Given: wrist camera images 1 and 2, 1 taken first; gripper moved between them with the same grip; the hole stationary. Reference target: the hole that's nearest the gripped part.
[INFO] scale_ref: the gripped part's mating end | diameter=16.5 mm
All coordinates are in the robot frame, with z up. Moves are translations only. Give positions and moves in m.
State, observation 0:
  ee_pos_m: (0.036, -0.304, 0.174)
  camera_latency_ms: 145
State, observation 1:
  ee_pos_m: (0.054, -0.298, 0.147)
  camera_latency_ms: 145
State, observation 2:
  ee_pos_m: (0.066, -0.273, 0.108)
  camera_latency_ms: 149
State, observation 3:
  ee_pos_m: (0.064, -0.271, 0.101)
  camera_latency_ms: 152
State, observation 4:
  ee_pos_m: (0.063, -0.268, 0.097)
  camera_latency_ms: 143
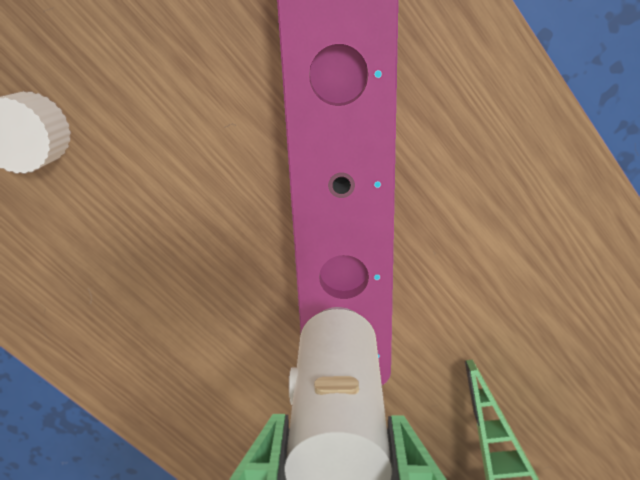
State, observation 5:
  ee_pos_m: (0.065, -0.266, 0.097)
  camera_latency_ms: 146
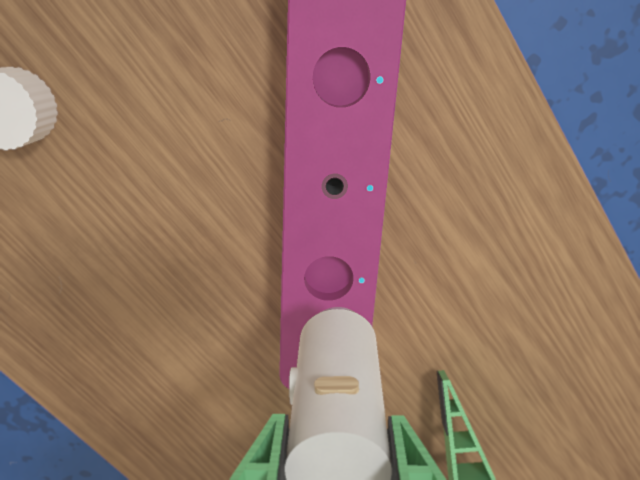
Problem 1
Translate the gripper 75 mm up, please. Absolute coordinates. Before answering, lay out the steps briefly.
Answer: Now at (0.065, -0.266, 0.097)
Move by (0.000, 0.000, 0.075)
x: 0.065 + 0.000 = 0.065
y: -0.266 + 0.000 = -0.266
z: 0.097 + 0.075 = 0.172
Answer: (0.065, -0.266, 0.172)
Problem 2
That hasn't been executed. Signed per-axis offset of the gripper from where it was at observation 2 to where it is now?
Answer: (-0.001, 0.007, -0.011)
